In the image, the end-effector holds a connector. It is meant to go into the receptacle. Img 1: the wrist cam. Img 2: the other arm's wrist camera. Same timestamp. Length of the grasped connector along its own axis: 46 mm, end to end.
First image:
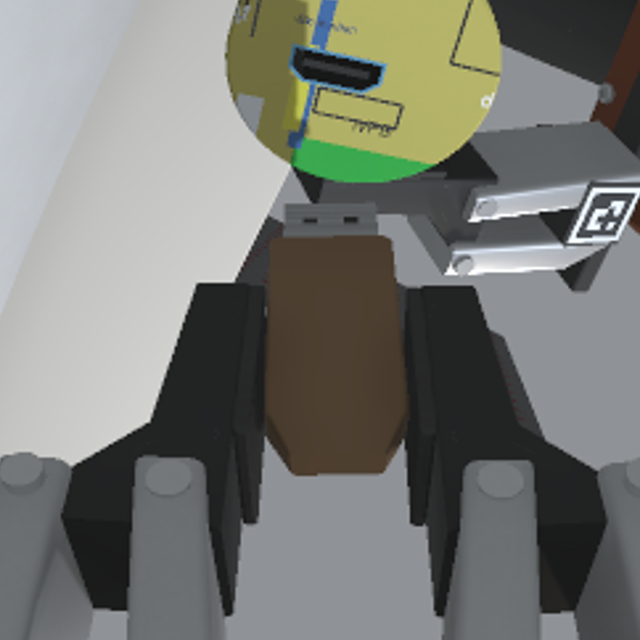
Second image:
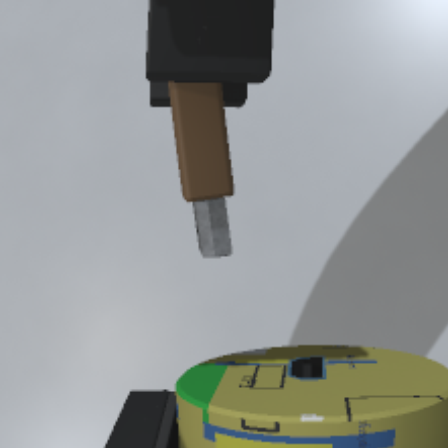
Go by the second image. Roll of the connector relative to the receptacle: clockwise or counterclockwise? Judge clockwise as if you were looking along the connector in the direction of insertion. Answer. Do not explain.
counterclockwise

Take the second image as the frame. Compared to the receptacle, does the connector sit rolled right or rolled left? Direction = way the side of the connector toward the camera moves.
right

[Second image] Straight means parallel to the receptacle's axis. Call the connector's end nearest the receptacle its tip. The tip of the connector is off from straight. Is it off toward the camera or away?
away

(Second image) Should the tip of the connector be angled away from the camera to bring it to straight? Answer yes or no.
no

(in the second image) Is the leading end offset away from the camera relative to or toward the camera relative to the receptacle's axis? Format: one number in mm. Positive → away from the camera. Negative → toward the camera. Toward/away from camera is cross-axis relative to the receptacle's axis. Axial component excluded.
-1.6

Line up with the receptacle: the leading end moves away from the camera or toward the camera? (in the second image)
away
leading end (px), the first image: (330, 213)
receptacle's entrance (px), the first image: (335, 70)
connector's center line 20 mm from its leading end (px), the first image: (332, 307)
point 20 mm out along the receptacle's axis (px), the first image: (333, 129)
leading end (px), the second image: (214, 252)
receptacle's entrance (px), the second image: (306, 367)
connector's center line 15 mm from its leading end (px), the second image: (202, 160)
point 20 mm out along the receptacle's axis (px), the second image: (305, 250)
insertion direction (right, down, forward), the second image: [0.01, 0.97, 0.22]
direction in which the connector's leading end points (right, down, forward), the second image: [0.11, 0.95, 0.28]
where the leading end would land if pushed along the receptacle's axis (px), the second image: (219, 372)
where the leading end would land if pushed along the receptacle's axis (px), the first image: (332, 147)

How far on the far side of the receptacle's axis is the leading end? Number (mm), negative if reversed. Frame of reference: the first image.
14.8

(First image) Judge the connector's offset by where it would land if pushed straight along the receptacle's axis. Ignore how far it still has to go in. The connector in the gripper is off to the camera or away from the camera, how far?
Away from the camera, 14.8 mm.
